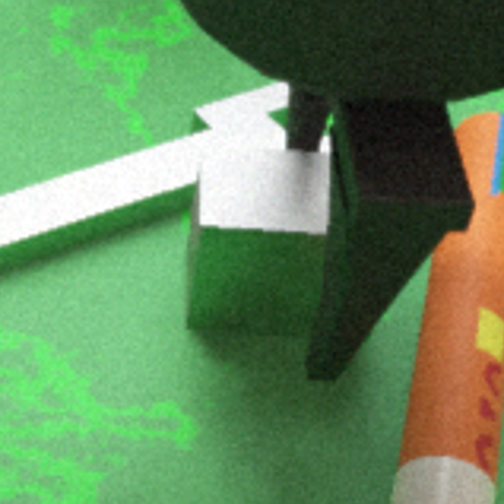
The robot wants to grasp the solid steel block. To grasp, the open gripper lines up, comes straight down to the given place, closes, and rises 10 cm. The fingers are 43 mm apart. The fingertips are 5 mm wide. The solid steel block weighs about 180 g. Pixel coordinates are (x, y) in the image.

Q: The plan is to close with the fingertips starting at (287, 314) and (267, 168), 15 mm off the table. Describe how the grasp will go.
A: It's held firmly, and lifts cleanly.
